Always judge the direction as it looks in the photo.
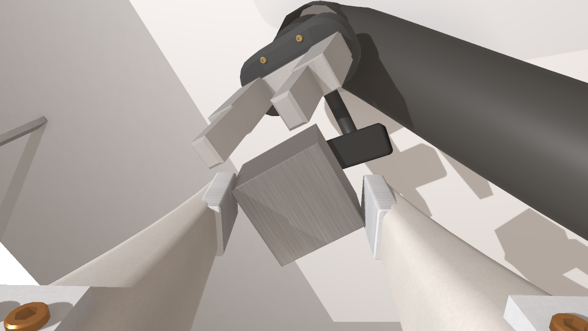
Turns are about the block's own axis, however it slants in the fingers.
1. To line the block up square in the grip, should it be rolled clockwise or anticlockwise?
clockwise

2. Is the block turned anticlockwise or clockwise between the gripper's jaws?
anticlockwise
